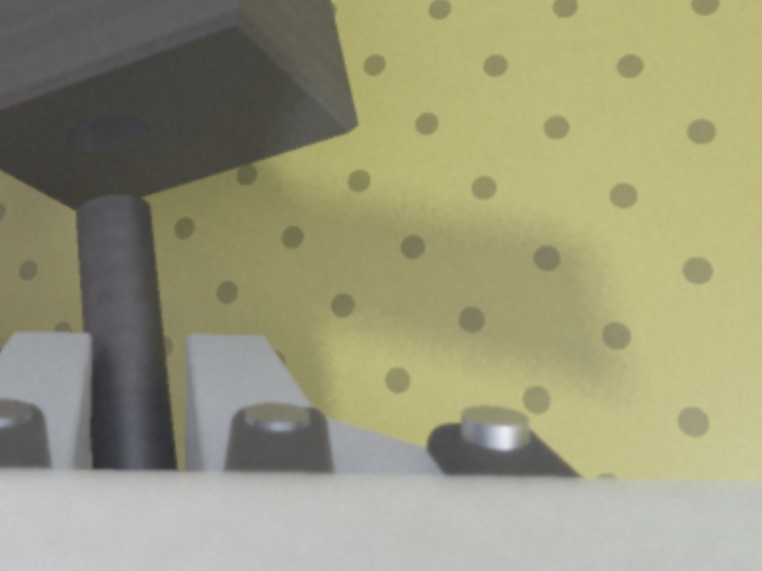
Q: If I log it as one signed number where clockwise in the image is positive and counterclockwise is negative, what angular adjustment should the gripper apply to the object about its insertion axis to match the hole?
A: -29.5°

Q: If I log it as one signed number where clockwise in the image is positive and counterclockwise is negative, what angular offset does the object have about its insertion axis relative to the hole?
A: 29.5°

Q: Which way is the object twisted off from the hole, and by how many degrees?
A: Clockwise, 29.5°

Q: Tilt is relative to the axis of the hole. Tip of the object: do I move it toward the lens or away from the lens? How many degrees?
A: Toward the lens, 3.6°

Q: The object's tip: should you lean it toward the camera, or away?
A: toward

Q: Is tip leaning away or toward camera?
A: away
